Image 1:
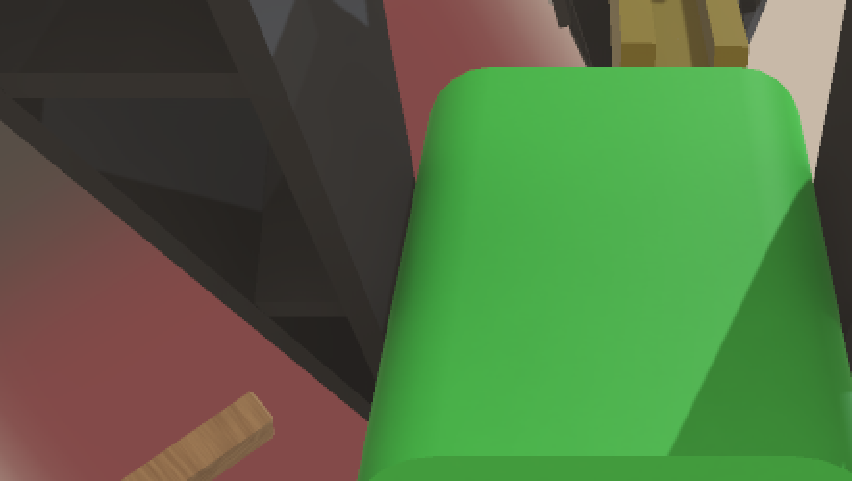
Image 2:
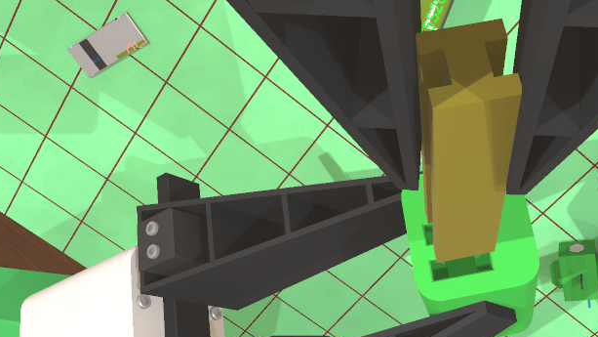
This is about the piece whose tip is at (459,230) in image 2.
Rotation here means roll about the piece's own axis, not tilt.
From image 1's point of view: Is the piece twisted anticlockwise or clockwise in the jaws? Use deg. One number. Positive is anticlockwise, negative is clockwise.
-15

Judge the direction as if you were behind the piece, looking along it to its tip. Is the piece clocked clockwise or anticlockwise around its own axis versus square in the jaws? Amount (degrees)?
Anticlockwise, 15°

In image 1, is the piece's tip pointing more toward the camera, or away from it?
Toward
